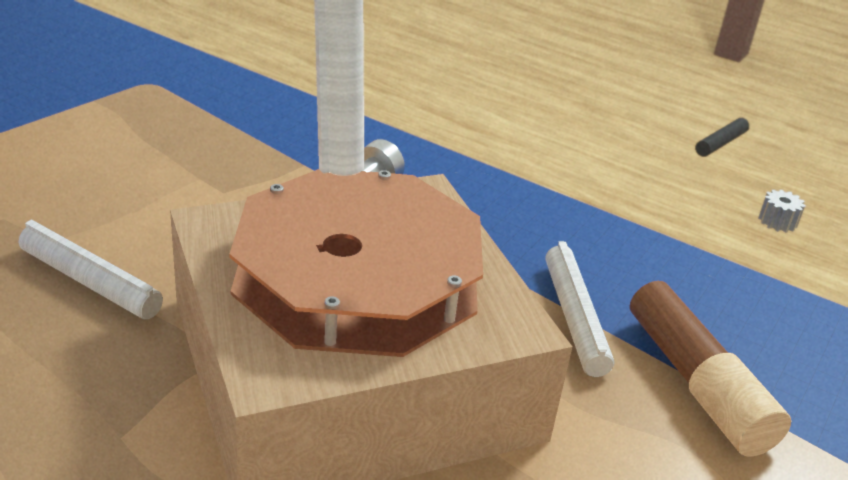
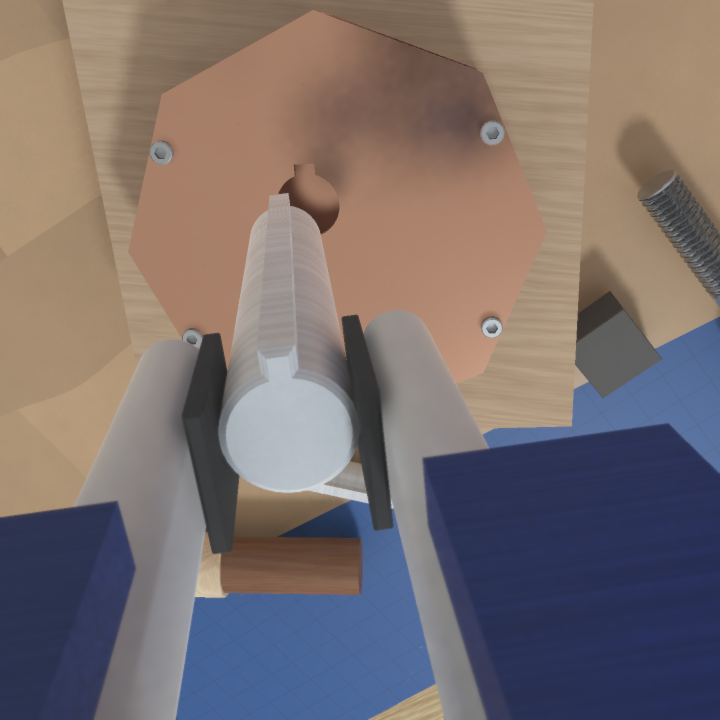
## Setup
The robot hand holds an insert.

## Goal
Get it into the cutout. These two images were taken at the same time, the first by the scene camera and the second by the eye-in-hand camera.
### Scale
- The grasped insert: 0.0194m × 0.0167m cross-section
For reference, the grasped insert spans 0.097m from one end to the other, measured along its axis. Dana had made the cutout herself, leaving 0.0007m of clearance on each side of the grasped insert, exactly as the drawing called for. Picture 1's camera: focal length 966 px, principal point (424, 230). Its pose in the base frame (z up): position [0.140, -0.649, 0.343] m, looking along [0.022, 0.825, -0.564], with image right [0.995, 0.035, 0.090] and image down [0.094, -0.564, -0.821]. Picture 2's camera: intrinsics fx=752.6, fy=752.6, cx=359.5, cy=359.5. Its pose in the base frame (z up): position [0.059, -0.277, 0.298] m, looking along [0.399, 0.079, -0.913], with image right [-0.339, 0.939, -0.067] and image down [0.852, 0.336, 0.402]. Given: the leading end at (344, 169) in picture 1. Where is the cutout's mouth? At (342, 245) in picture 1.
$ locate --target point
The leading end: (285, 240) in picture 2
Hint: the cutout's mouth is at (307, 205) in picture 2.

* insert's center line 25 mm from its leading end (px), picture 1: (344, 114)
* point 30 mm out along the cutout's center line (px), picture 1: (345, 189)
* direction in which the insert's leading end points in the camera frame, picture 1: [-0.02, 0.90, 0.44]
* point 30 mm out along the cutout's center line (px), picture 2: (292, 231)
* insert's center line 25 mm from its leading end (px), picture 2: (286, 268)
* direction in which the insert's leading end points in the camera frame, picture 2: [-0.10, -0.38, 0.92]
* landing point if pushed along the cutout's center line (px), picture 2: (308, 203)
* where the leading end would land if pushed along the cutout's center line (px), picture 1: (341, 245)

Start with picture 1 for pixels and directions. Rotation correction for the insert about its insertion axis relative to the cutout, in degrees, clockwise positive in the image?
+2

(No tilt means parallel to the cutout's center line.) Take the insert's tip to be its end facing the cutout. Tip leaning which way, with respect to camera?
Toward the camera.

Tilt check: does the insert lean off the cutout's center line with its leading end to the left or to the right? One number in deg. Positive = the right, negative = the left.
4

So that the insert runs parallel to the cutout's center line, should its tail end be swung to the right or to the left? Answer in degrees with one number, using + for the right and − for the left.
4

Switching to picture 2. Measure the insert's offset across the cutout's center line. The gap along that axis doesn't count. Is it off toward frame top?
Yes

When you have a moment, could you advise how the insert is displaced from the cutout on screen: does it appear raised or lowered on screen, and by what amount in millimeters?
Raised, 0.6 mm

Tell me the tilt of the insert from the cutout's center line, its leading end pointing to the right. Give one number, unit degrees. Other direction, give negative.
-9

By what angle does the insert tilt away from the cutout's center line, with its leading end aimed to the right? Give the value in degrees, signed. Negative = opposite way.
-9
